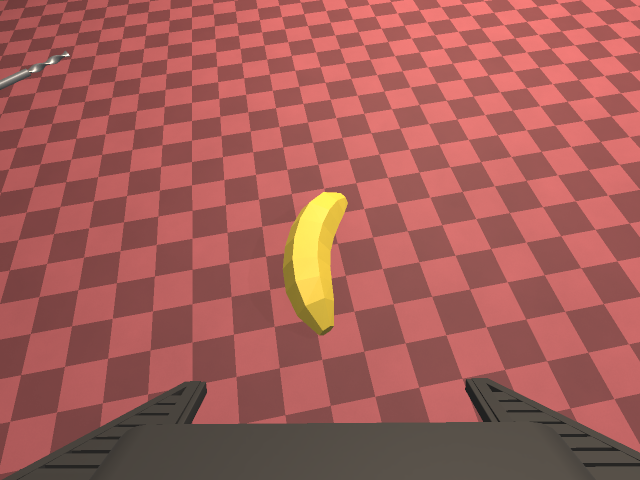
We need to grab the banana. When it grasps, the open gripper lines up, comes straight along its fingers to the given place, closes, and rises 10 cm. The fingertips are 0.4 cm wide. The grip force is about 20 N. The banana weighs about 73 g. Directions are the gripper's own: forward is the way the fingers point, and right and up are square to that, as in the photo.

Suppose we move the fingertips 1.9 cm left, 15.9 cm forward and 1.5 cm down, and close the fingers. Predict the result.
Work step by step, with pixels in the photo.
Open fingertips: [252, 272] and [362, 270]
Their height above the table: 1.2 cm
Way in: clear.
The fingers overlap it by 2.5 cm from their tips.
Width at the pads: 3.5 cm
Once gripped, the pads press on it about 10° from head-on.
Weight: about 73 g
Center of mass: [313, 250]
The pads can hold that.
Answer: It's held firmly, and lifts cleanly.

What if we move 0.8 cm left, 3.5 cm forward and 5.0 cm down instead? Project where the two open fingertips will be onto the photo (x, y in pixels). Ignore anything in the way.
[226, 435] and [411, 434]

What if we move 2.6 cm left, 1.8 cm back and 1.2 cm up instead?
[86, 387] and [392, 384]

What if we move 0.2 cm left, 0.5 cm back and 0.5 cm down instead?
[196, 411] and [462, 409]

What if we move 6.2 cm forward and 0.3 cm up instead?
[247, 302] and [419, 299]

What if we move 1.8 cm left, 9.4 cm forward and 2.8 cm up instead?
[224, 237] and [374, 234]

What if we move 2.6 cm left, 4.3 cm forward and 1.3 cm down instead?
[183, 352] and [369, 350]

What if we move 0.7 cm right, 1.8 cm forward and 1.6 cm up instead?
[237, 315] and [468, 312]
